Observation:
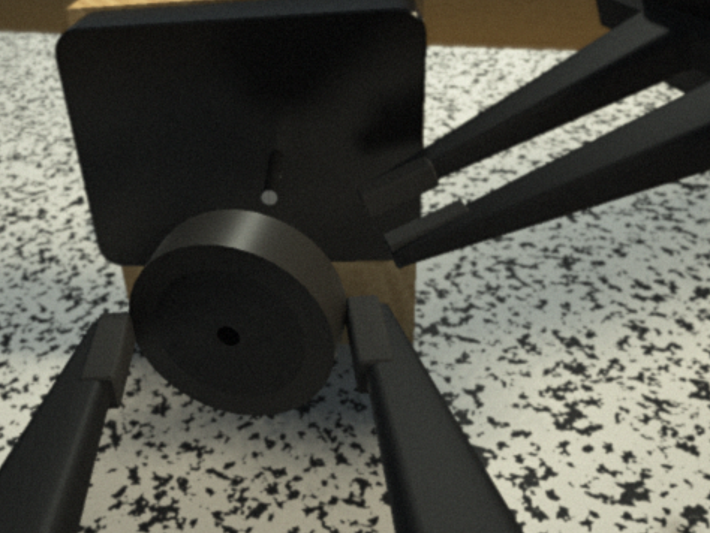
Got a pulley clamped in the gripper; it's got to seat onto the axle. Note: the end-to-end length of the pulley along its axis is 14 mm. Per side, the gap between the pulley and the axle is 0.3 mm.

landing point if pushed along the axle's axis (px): [268, 187]
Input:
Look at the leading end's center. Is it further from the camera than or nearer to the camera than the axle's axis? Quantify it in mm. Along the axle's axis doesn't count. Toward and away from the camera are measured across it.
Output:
nearer, 3 mm
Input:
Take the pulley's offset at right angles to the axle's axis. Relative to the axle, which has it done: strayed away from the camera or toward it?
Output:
toward
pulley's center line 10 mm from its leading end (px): [233, 324]
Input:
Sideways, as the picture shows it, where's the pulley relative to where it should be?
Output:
Too far left
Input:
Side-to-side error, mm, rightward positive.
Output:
-1 mm
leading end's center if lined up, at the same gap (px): [250, 307]
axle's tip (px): [269, 197]
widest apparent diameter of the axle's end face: 16 px
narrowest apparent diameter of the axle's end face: 14 px
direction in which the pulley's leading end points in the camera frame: [0.28, -0.53, 0.80]
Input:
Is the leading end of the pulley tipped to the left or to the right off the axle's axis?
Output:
right
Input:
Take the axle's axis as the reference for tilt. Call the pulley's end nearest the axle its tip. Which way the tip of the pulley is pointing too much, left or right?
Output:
It points too much to the right.
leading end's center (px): [248, 295]
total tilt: 11 degrees
